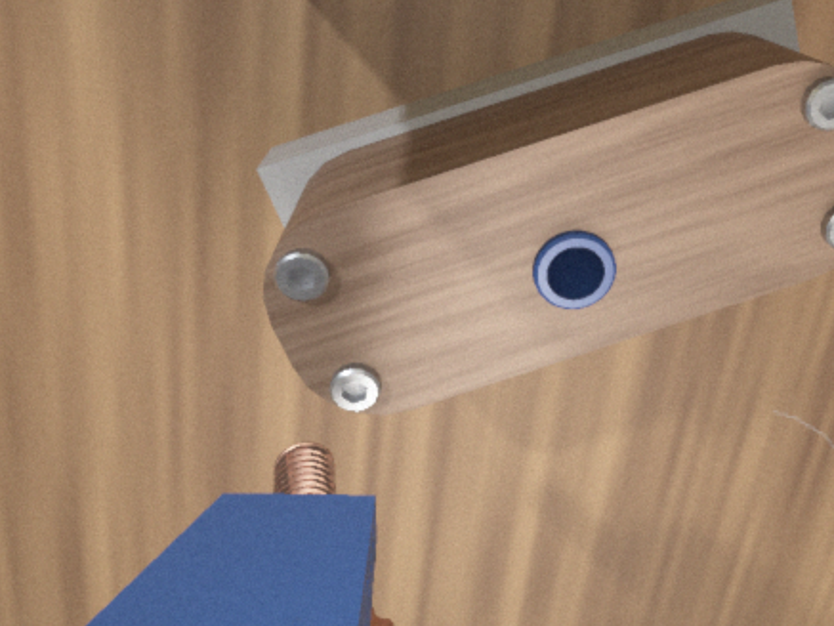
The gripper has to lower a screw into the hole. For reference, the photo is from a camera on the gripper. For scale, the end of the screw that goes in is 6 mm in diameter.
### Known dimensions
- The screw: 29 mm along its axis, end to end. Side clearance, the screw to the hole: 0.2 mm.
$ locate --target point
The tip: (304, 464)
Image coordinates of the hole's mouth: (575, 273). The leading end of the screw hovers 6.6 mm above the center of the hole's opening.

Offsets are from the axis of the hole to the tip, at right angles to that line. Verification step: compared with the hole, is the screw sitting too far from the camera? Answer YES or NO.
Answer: YES
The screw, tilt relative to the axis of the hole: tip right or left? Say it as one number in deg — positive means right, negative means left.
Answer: -9
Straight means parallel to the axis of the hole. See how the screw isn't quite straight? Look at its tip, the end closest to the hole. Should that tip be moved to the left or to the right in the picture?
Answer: Right
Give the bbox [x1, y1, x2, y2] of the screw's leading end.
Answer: [275, 440, 333, 487]
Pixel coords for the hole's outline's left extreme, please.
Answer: (546, 274)
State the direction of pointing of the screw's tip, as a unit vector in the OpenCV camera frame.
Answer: [-0.29, -0.36, 0.89]
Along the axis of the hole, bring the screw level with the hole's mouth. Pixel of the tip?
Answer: (314, 424)
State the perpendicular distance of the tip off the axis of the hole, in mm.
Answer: 33.3
